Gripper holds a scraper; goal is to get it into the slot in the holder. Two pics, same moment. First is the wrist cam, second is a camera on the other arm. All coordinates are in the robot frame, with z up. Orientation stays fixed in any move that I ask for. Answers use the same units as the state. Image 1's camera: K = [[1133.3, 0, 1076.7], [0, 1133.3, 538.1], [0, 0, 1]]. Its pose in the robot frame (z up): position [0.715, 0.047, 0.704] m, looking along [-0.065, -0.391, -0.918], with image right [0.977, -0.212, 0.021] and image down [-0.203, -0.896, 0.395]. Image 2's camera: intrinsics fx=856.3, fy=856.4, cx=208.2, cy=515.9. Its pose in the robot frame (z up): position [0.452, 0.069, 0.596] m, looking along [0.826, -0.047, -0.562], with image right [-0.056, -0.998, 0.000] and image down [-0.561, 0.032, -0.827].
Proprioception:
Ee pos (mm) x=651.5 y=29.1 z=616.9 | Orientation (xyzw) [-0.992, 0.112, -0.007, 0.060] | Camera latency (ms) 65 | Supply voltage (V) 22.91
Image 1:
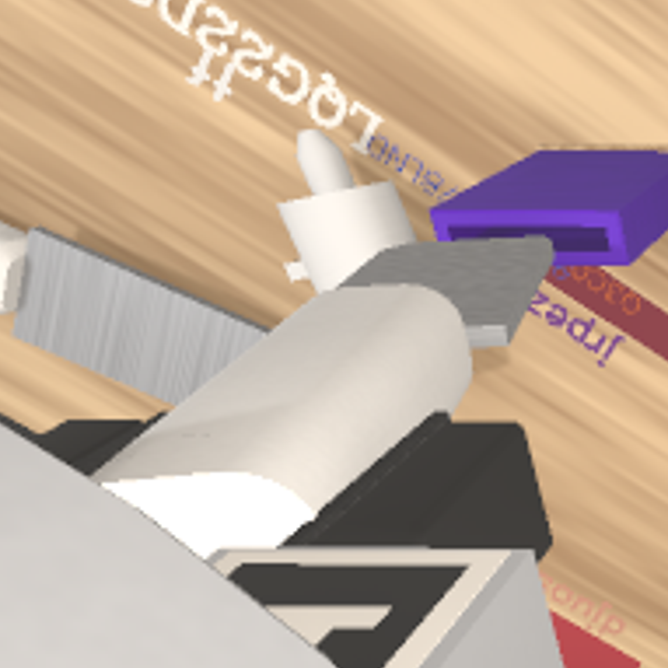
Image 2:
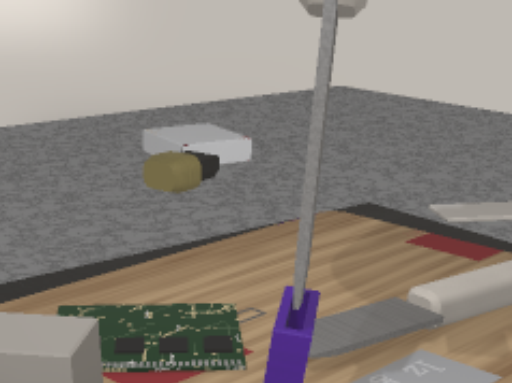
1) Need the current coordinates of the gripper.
x=651.5 y=29.1 z=616.9
